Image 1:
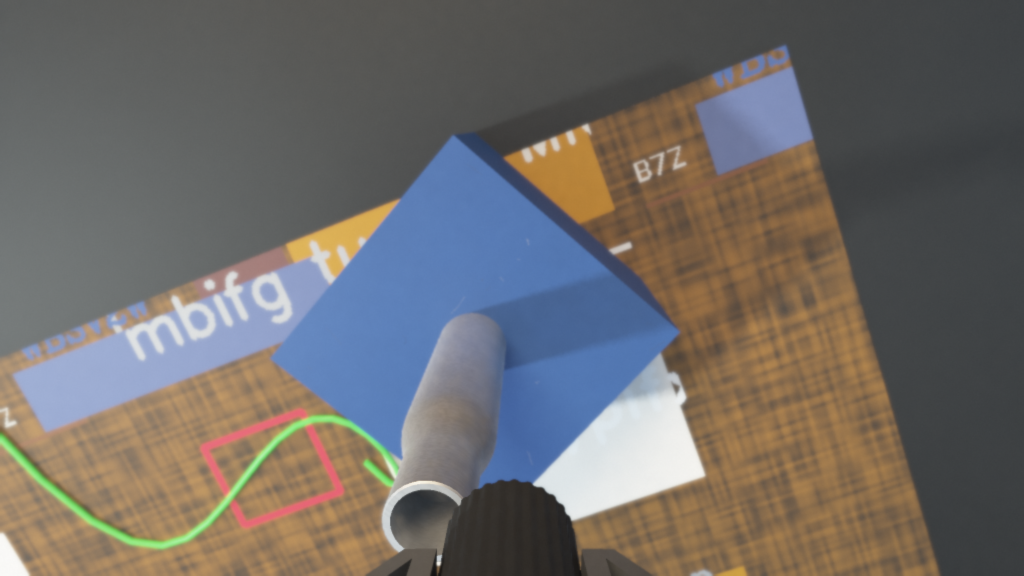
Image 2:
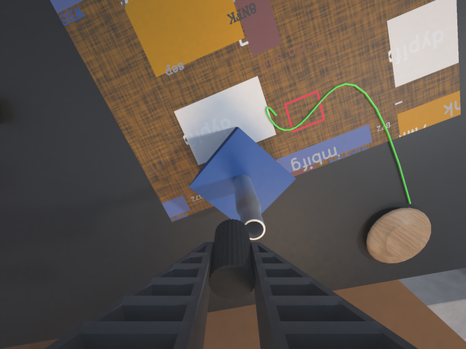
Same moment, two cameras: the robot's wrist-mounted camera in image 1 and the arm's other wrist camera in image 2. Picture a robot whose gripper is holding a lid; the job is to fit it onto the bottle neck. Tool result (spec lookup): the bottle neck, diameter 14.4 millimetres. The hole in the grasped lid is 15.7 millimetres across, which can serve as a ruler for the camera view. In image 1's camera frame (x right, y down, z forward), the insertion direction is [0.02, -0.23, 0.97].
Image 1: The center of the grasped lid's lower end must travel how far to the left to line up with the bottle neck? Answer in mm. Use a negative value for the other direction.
13.0

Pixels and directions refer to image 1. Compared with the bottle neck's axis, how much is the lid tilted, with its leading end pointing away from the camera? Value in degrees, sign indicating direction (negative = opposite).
4

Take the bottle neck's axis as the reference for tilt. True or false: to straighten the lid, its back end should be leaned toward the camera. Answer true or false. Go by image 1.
false
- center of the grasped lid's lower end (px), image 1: (510,539)
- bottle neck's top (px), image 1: (427,523)
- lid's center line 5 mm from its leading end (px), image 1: (510,557)
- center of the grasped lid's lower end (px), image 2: (232,233)
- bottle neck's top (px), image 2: (253,229)
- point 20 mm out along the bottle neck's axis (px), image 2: (259,252)
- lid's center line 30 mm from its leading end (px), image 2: (232,279)
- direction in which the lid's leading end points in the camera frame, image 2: [-0.01, -0.34, 0.94]
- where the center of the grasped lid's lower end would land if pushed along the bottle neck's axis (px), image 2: (231,229)
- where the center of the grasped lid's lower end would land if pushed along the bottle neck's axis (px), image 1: (511,526)
